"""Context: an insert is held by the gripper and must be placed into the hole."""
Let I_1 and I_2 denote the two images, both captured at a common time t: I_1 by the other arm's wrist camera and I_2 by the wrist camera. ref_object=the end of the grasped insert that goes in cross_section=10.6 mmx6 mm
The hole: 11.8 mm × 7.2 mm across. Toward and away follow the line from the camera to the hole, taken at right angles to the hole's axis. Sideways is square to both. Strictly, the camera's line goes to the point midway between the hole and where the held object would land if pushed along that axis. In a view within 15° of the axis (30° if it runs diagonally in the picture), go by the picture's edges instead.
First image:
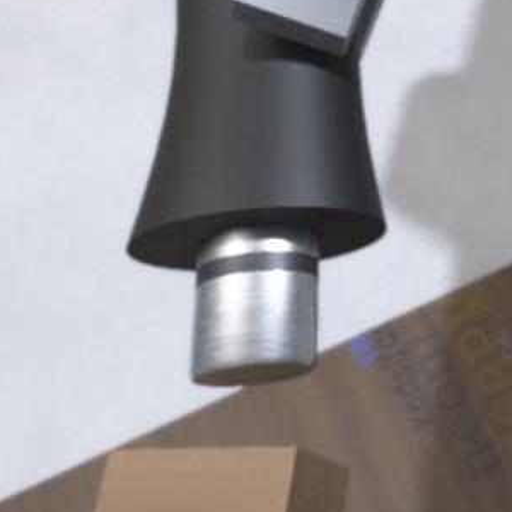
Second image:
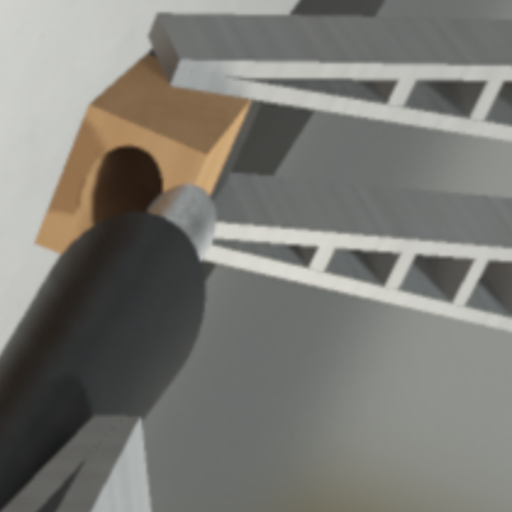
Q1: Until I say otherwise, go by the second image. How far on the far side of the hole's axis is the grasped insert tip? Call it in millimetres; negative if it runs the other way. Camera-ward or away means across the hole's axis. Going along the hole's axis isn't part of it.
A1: -5.0

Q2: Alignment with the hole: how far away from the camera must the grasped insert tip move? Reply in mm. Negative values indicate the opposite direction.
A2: 5.0

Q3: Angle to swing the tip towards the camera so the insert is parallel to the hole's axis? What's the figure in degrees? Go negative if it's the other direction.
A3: -8

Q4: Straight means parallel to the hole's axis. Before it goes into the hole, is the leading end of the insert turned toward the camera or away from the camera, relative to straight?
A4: toward

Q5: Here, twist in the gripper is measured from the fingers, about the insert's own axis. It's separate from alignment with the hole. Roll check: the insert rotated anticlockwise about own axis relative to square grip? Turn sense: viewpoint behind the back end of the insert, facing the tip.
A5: No
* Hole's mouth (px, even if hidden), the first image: [238, 459]
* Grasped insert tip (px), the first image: [253, 375]
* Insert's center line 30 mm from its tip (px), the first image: [267, 85]
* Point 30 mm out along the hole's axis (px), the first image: [294, 170]
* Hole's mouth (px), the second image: [119, 199]
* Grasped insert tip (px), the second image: [179, 227]
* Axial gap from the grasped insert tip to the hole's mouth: 6.1 mm
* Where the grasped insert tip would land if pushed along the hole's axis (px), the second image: [202, 197]
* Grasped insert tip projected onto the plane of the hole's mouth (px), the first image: [239, 445]

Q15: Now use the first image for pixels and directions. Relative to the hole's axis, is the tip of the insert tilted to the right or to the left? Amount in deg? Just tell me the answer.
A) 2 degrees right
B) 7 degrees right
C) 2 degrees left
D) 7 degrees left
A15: B

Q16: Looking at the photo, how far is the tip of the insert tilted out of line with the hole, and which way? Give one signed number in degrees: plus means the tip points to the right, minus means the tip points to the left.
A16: 7°
